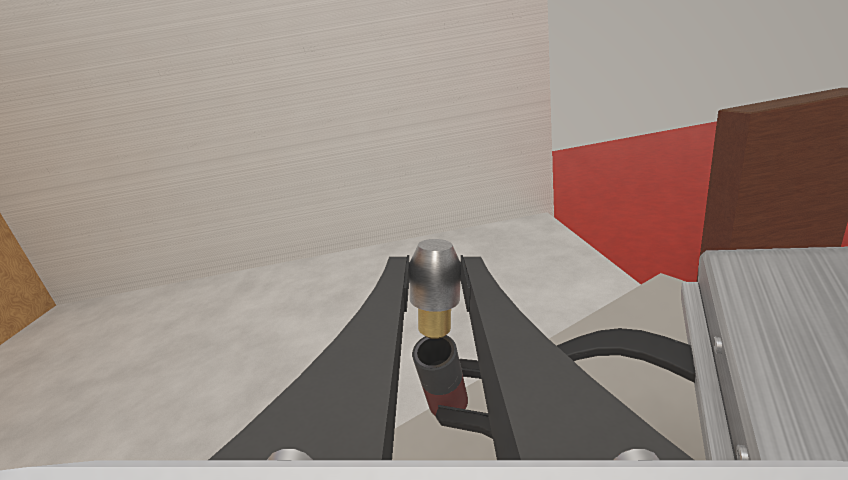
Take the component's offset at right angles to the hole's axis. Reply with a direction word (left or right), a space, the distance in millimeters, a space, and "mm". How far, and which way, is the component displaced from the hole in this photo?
right 1.8 mm
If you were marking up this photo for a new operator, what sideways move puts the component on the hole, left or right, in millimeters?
Left, 1.8 mm
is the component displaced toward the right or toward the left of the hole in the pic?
toward the right
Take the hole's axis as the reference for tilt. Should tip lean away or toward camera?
away
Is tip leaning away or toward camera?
toward
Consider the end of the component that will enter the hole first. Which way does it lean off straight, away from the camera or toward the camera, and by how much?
Toward the camera, 14°
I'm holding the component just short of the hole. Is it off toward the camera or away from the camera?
It's off away from the camera.
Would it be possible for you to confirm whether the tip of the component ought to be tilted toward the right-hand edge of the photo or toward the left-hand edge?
It ought to be tilted toward the right-hand edge.
